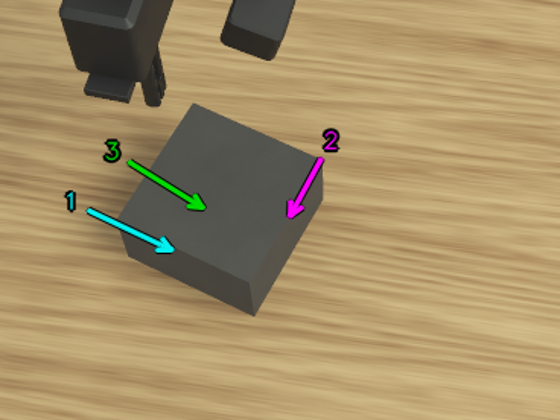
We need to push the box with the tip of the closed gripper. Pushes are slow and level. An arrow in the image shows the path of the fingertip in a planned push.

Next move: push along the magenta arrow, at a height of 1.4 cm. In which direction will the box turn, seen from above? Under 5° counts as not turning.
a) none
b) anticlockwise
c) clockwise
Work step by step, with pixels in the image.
The push goes from [320, 159] to [290, 215].
In the image, it goes mostly down.
The center of mass is at [223, 209]. Projected to the push's height, it's at [224, 217].
The push's line passes right of the center of mass.
Pushing down, right of the center of mass, turns it clockwise.
Answer: c
